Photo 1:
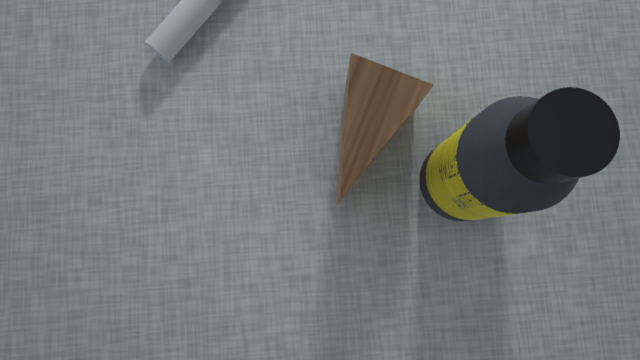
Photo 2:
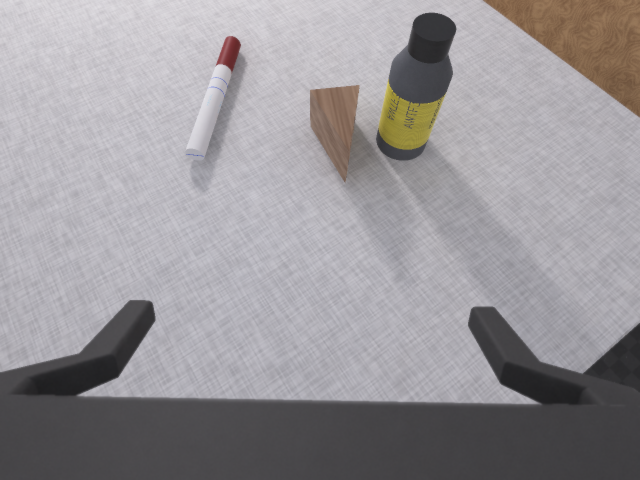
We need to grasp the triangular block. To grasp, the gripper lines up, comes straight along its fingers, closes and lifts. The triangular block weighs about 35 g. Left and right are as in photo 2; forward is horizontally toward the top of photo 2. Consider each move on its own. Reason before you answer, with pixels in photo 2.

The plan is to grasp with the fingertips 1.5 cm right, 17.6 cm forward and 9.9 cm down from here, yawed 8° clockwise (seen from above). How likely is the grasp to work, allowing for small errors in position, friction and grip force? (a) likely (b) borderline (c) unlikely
Open fingertips: (265, 115) and (405, 132)
Their height above the table: 4.5 cm
Way in: clear.
The fingers overlap it by 0.1 cm from their tips.
They meet a corner or a slope.
That's too steep for friction to hold.
Answer: c

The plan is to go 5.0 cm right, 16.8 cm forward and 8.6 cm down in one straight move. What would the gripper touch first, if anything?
Path of the gripper's tip: (312, 314) to (383, 119)
Height above the table: 14.4 cm to 5.8 cm
Nothing is in the way.
Answer: Nothing
